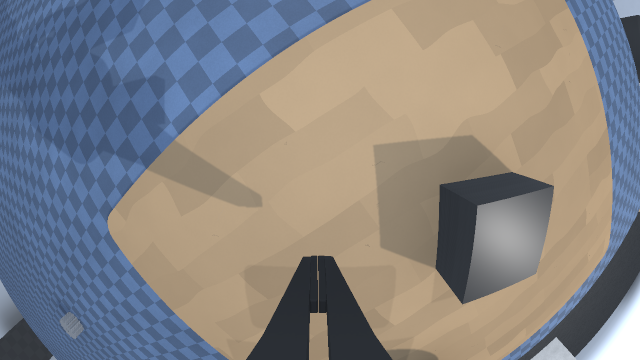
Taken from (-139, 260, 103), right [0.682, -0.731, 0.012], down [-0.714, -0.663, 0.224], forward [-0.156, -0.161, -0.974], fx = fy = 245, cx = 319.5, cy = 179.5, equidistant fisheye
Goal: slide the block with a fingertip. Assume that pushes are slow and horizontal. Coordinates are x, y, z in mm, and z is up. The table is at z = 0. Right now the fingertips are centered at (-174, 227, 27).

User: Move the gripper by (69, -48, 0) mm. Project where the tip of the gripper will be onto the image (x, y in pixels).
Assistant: (509, 207)

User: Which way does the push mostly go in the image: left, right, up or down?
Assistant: right

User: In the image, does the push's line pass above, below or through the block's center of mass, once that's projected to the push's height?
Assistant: Above it

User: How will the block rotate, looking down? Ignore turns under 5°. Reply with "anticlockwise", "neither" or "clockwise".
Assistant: clockwise
